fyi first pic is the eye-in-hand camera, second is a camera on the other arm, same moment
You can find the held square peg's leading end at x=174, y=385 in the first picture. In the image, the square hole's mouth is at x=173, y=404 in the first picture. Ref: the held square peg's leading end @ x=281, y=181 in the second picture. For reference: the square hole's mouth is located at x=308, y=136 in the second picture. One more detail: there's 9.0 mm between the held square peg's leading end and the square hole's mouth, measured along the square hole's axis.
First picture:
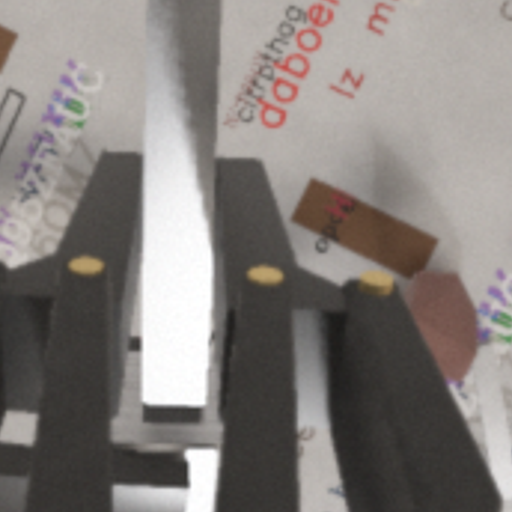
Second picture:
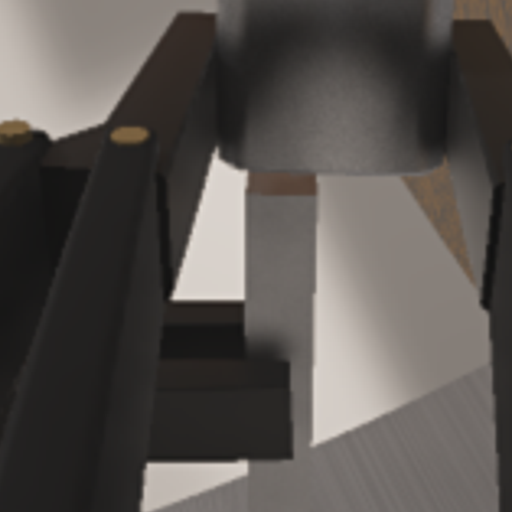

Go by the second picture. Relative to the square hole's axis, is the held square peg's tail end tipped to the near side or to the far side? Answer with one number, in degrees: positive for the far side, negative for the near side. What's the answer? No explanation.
0

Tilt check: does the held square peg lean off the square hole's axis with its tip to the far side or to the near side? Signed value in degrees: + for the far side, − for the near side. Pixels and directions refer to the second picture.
0

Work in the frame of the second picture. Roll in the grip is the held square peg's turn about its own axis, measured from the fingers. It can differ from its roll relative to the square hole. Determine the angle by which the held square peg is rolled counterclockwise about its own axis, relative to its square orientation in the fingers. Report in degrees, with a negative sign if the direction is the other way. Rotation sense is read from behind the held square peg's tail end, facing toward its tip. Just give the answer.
0

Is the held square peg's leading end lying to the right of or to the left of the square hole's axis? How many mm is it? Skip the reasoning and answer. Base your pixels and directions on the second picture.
Left, 4.9 mm

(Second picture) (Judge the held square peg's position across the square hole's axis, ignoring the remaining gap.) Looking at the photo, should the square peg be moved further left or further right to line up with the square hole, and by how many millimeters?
Further right, 4.9 mm
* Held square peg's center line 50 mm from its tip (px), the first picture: x=180, y=176
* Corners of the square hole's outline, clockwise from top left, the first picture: x=143, y=386, x=201, y=387, x=204, y=423, x=142, y=422
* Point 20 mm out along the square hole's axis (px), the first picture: x=175, y=332
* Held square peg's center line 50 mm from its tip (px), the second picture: x=280, y=400
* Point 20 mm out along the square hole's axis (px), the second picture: x=306, y=235
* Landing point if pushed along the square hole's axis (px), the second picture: x=282, y=136
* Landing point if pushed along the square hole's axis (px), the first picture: x=173, y=417

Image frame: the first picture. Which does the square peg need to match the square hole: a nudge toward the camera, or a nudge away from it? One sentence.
It needs a nudge away from the camera.

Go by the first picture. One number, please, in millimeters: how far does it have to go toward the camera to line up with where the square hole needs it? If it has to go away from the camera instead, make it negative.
-4.9 mm
